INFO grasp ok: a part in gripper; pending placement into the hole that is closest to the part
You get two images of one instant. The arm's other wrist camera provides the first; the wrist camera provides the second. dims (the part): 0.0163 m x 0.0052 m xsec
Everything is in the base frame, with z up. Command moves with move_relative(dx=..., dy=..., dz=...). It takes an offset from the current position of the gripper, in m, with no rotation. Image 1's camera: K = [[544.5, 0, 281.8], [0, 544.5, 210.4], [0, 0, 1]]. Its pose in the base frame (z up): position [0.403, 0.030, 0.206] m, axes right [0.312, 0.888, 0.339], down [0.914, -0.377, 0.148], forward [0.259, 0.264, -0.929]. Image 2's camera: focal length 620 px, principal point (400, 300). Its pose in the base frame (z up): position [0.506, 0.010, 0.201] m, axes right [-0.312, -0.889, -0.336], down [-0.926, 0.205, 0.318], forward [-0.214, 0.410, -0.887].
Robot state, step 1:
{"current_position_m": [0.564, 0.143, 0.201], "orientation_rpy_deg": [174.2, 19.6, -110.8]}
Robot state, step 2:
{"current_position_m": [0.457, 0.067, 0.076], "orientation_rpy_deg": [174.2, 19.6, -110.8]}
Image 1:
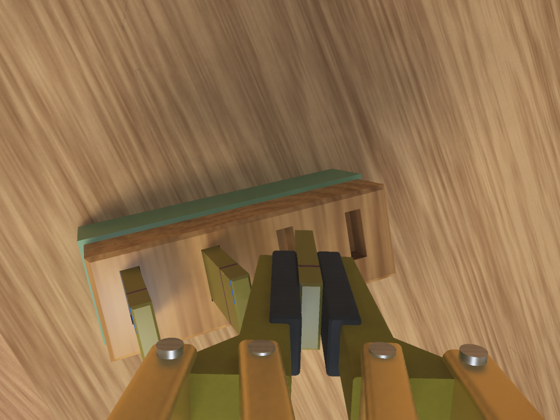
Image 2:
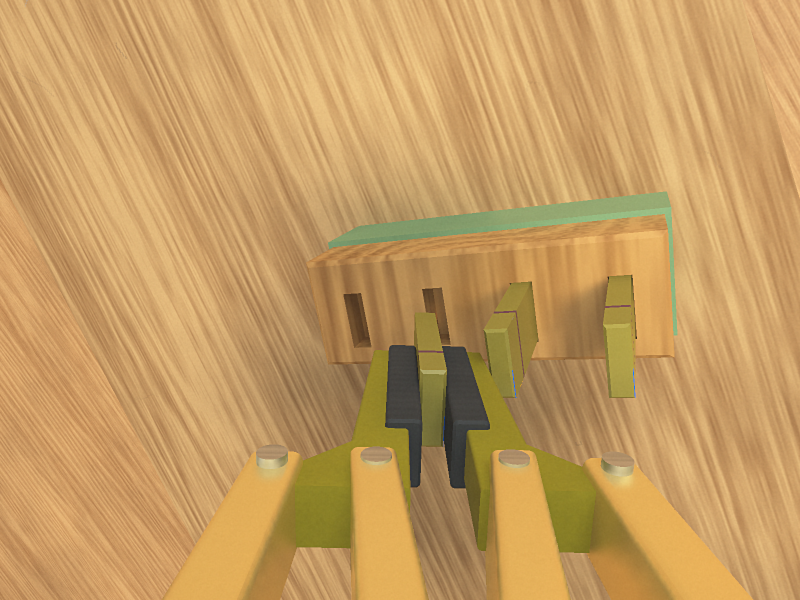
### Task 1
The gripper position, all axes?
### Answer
[0.457, 0.067, 0.076]
